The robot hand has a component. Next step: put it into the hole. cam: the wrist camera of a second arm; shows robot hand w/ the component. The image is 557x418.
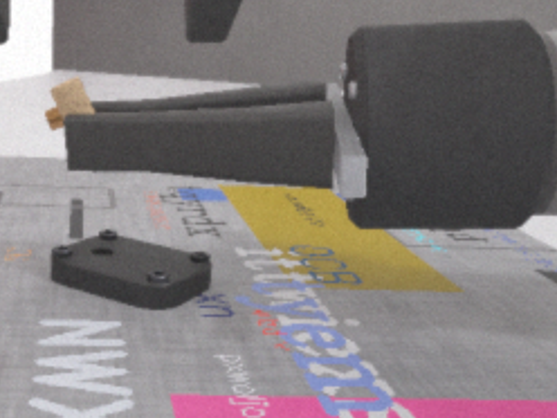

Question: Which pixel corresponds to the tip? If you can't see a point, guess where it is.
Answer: (102, 168)
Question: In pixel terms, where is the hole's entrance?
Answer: (102, 251)
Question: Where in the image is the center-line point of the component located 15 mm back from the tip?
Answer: (83, 125)
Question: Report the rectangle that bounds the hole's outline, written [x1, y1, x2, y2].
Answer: [90, 248, 114, 255]
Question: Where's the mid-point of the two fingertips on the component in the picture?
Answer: (76, 135)
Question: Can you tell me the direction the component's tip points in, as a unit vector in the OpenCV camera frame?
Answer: [0.40, 0.88, 0.24]
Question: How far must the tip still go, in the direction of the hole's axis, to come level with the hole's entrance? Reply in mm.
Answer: 26.9 mm
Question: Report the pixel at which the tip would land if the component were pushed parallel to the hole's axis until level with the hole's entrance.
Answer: (99, 248)
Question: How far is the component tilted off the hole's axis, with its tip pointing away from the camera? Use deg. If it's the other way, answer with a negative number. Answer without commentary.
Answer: 1
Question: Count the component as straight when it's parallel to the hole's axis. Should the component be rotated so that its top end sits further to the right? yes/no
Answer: yes
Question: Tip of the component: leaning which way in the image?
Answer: Right
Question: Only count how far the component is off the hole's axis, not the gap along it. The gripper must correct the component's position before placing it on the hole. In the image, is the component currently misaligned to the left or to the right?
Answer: To the left
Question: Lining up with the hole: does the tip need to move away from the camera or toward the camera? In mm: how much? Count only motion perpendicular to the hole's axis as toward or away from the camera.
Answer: Hard to tell from this view: somewhere between 10.0 mm toward and 0.0 mm. A closer look or another angle would help.
